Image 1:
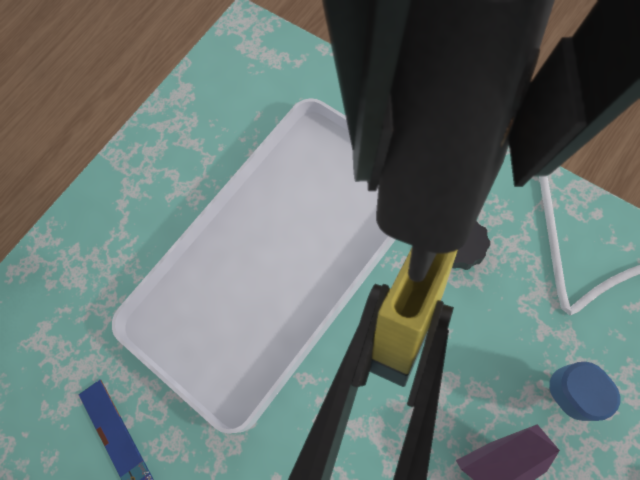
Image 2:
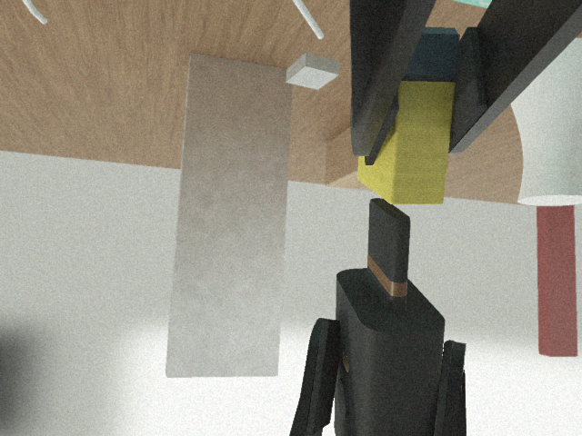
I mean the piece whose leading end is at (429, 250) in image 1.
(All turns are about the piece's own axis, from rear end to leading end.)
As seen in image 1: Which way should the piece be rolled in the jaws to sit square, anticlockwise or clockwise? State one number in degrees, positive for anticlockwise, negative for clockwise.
29

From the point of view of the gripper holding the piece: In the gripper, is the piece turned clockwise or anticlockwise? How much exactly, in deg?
clockwise, 29°

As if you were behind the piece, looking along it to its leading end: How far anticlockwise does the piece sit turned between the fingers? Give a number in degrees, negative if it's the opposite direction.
-29

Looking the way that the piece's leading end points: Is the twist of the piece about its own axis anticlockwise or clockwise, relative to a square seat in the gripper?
clockwise
